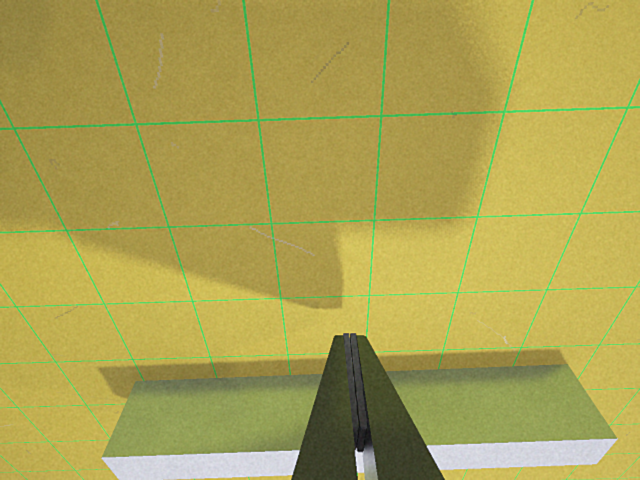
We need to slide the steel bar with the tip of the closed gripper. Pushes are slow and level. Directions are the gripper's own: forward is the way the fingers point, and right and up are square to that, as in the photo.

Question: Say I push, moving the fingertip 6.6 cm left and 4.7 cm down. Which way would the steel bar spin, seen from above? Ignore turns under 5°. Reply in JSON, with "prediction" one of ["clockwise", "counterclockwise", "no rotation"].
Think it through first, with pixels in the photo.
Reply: The push goes from (348, 345) to (153, 433).
In the photo, it goes mostly left.
The center of mass is at (353, 420).
The push's line passes above the center of mass.
Pushing left, above the center of mass, turns it counterclockwise.
Answer: {"prediction": "counterclockwise"}

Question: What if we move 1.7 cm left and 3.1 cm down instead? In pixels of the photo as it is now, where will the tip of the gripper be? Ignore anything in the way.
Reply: (291, 406)
